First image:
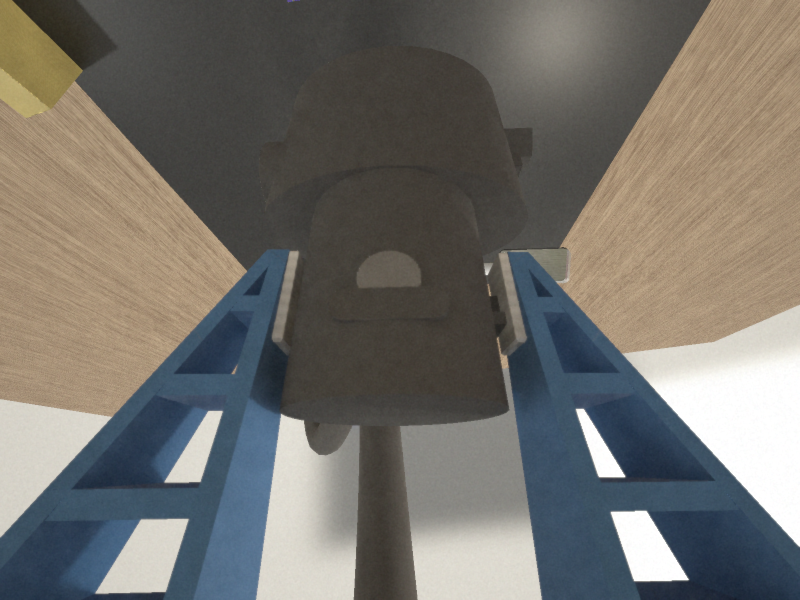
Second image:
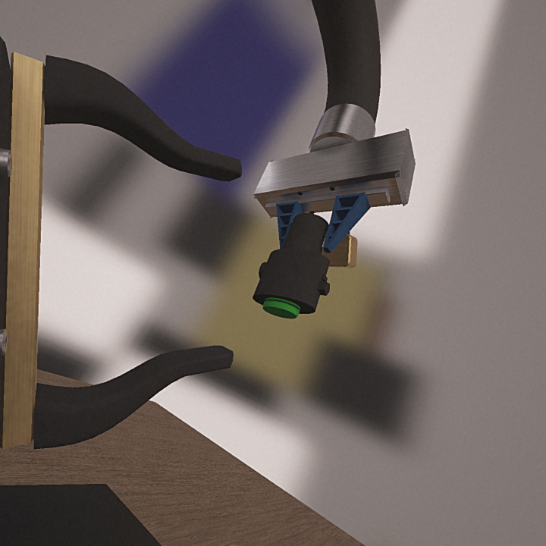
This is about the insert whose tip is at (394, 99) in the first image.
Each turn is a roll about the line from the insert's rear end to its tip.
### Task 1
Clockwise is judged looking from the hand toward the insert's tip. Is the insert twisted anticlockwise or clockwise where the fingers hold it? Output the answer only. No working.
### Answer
Anticlockwise
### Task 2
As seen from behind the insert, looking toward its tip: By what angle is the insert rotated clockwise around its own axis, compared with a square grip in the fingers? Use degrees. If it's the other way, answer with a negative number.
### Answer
-4
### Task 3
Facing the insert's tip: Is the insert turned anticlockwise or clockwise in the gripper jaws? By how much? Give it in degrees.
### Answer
4 degrees clockwise
